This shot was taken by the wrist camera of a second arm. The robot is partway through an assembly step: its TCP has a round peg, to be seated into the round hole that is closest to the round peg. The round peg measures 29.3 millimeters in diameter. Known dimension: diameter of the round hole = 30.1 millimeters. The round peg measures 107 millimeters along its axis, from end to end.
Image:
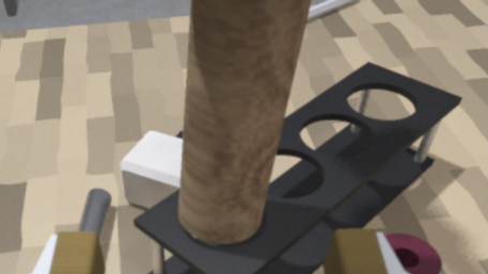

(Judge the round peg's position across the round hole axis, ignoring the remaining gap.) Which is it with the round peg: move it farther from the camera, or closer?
Move it farther from the camera, 1.7 mm.
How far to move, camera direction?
1.7 mm away from the camera.
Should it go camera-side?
No.
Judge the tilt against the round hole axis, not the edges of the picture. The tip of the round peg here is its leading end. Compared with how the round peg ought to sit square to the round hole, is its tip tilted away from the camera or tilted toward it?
Toward it
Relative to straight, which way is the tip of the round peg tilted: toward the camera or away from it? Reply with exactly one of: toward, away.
toward
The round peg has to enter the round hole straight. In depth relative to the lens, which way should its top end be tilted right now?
Toward the lens
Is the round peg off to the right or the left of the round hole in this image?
The left
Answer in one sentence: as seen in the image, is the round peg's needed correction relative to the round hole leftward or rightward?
Its needed correction is rightward.
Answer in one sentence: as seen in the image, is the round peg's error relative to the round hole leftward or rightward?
Its error is leftward.
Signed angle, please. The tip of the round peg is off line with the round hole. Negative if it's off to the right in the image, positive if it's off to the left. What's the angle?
5°
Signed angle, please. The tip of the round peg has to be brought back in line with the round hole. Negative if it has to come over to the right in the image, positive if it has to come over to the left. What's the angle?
-5°
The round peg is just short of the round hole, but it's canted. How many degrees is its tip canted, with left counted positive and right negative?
+5°
